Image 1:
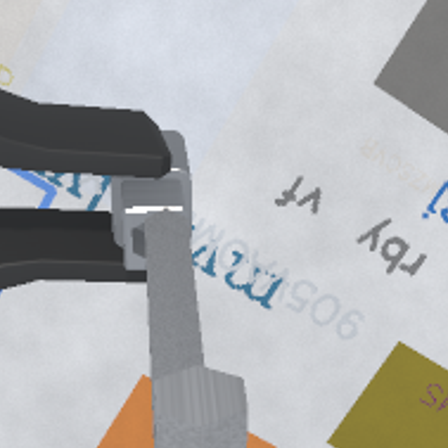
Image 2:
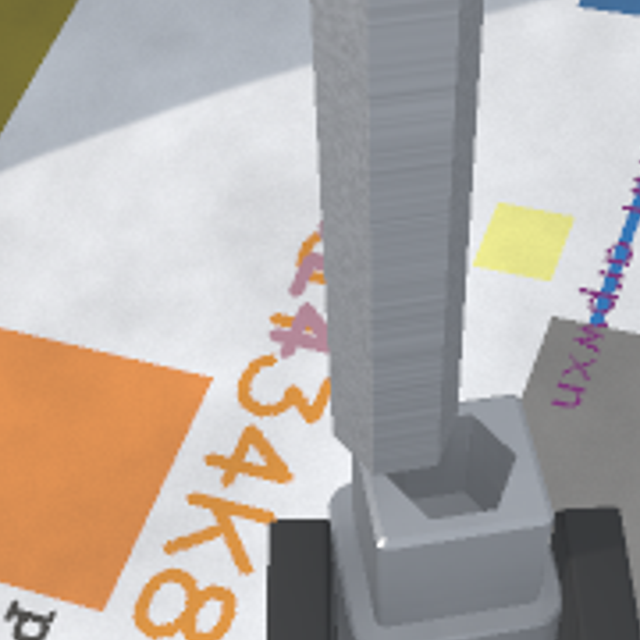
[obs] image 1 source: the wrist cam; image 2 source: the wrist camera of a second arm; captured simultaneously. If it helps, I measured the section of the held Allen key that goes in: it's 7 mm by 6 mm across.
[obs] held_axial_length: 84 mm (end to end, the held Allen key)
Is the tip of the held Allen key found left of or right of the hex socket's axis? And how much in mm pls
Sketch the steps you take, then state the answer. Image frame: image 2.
Tip at [395, 428], hex socket at [451, 465]
Gap along the axis ≈ 2.2 mm
Pushed straight in, it lands at [394, 450]
Its miss has a component of 57.7 px left
Scale that way ≈ 17.87 px/mm
Offset = 57.7 / 17.87 = 3.2 mm
Answer: 3.2 mm left

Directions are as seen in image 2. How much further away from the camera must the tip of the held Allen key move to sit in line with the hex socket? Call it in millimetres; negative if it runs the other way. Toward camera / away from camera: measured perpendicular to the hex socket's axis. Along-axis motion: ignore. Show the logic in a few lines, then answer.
Image 2: tip at [395, 428], hex socket at [451, 465]
Image 1: tip at [166, 228], hex socket at [155, 240]
Let g be the gap along the axis, d the offset away from image 2's camera, and s the offset to the right in image 2
s ≈ -3.2 mm
In image 2 it looks 1.8 mm out along the axis: 0.55 g + 0.84 d + 0.03 s = 1.8
In image 1 it looks 1.7 mm across the axis (right is positive): 0.95 d - 0.31 s = 1.7
Solving: g = 2.3 mm, d = 0.7 mm
Answer: -0.7
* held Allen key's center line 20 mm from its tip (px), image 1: [171, 301]
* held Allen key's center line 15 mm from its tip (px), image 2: [396, 256]
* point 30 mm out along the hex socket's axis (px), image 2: [485, 66]
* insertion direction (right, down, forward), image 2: [-0.06, 0.58, 0.81]
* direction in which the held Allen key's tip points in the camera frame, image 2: [-0.04, 0.56, 0.82]
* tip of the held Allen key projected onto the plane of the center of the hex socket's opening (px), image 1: [165, 221]

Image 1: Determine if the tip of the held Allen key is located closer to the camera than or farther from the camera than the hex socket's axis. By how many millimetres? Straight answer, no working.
2.8 mm closer
